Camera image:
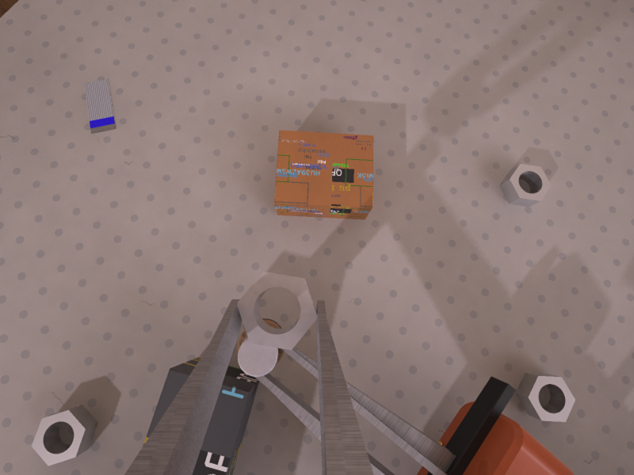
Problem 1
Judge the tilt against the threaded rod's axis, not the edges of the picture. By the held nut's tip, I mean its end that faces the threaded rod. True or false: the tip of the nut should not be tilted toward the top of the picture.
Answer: True
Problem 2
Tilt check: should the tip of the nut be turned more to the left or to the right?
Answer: left
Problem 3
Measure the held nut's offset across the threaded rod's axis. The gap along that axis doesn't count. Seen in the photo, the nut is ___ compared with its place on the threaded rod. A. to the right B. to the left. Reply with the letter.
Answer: A
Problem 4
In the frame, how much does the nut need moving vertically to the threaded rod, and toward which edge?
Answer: 18.8 mm, toward the bottom edge
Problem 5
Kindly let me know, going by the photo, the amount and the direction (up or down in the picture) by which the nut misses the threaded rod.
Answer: Up, 18.8 mm
